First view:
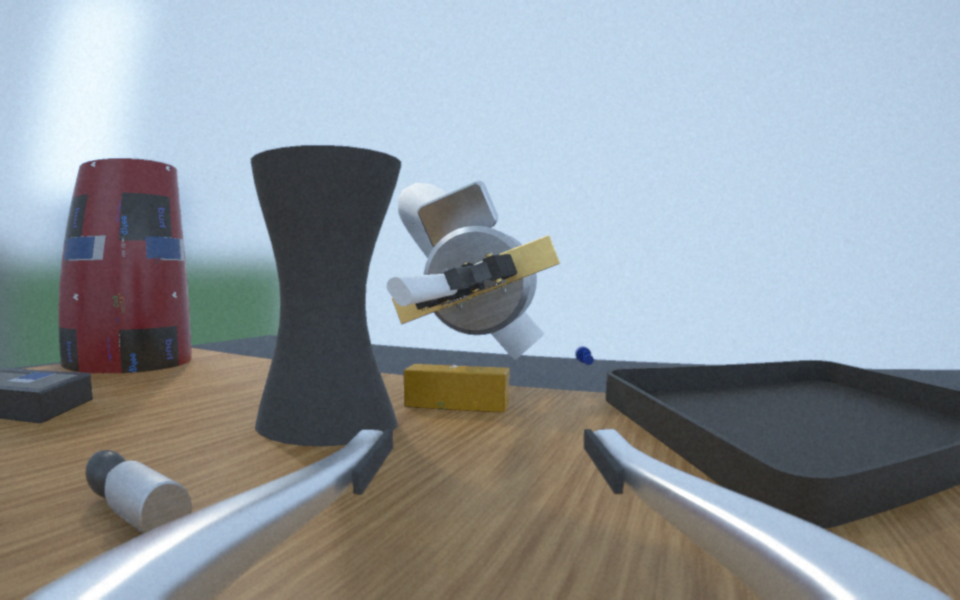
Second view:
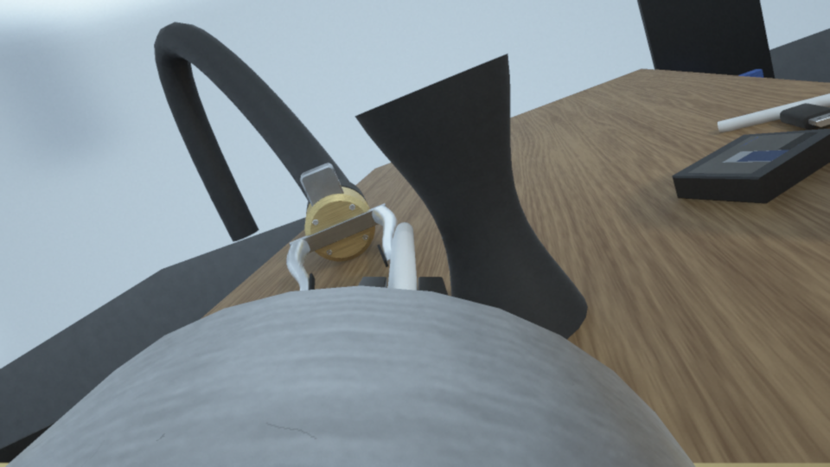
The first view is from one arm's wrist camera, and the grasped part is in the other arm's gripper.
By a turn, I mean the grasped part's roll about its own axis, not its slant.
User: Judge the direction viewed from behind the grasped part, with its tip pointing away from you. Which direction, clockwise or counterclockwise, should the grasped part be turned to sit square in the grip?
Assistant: counterclockwise
